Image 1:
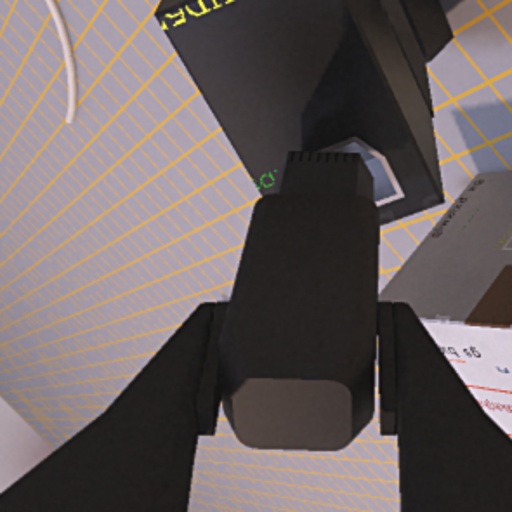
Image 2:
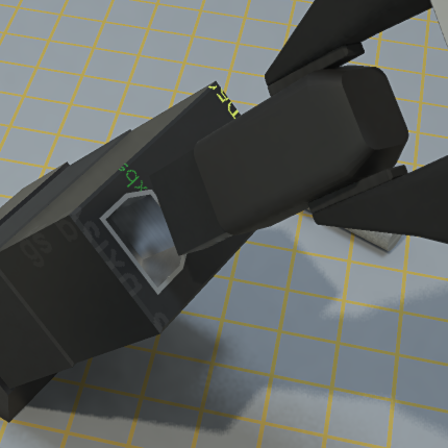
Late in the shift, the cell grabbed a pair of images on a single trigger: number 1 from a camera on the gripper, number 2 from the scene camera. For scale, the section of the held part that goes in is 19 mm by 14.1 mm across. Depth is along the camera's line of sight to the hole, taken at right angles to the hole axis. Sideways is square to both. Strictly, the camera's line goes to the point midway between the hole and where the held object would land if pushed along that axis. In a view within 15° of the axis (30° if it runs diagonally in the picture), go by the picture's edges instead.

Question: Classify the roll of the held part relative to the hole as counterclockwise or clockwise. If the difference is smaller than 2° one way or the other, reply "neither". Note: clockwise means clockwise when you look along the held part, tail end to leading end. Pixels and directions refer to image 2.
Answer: Clockwise

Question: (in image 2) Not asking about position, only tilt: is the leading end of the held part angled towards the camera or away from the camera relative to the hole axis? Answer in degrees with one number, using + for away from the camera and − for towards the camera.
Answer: -1.4

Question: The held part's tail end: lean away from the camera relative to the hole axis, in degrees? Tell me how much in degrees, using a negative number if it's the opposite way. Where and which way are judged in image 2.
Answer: +1.4

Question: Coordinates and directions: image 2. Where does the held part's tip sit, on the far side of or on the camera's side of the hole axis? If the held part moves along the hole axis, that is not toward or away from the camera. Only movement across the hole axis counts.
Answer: Far side

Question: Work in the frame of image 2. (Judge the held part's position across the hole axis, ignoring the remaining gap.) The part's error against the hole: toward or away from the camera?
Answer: Away
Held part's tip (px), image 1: (324, 183)
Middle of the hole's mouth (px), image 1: (338, 182)
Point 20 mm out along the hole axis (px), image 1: (336, 241)
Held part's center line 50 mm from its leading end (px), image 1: (299, 366)
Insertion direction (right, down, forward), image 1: [0.00, -0.51, 0.86]
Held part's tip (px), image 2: (186, 210)
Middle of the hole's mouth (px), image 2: (150, 235)
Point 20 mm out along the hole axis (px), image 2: (203, 210)
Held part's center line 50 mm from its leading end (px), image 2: (340, 126)
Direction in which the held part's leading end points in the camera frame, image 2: [-0.53, 0.30, 0.79]
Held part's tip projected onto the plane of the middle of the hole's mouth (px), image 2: (164, 221)
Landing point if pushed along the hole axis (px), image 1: (325, 160)

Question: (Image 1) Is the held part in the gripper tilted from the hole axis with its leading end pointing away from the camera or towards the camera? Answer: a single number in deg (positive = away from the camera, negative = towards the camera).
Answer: +0.9
